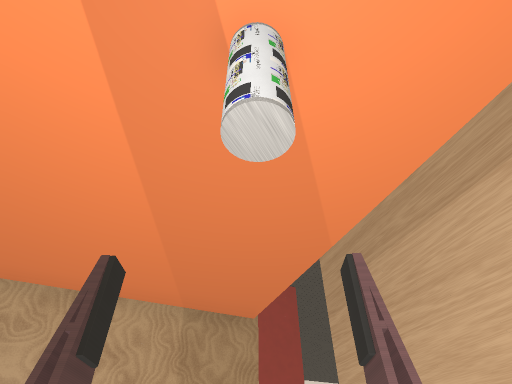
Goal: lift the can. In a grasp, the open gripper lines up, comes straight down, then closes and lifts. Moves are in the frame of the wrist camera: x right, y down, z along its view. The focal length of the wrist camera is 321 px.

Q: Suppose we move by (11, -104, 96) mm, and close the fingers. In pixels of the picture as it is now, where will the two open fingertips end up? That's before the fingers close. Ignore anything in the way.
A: (194, 82) and (321, 81)

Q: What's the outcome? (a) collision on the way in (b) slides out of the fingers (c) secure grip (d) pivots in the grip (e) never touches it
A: b

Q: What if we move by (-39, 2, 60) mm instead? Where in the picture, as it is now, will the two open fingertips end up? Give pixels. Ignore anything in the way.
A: (98, 243) and (248, 242)
